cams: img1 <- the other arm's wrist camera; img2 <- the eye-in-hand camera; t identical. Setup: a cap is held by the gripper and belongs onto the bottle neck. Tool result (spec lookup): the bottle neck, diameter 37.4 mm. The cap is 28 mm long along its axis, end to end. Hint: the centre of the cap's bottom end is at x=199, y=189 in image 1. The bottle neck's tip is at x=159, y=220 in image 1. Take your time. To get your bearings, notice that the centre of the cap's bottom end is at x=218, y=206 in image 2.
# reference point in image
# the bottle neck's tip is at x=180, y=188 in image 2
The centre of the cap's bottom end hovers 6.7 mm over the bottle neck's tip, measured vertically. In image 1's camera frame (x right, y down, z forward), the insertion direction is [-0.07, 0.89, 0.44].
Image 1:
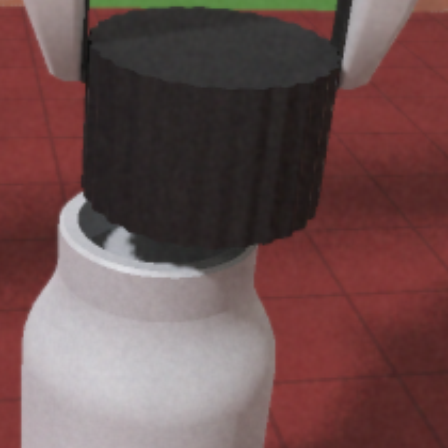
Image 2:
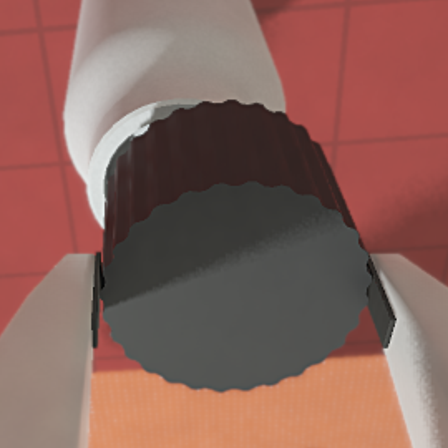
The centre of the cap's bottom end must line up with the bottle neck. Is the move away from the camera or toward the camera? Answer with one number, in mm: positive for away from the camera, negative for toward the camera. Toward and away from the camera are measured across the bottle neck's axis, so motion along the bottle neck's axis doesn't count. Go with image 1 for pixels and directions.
-1
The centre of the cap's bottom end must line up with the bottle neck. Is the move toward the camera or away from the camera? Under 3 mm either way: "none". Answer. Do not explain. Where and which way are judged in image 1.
none
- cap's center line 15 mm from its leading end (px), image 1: x=207, y=114
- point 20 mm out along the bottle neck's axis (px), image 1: x=167, y=122
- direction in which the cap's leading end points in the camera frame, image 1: [-0.07, 0.89, 0.44]
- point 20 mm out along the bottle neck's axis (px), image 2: x=186, y=246
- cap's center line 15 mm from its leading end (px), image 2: x=226, y=251
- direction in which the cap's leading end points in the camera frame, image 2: [0.00, -0.61, 0.79]
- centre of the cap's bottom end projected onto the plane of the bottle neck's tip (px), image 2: x=215, y=187
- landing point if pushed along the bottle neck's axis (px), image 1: x=196, y=221
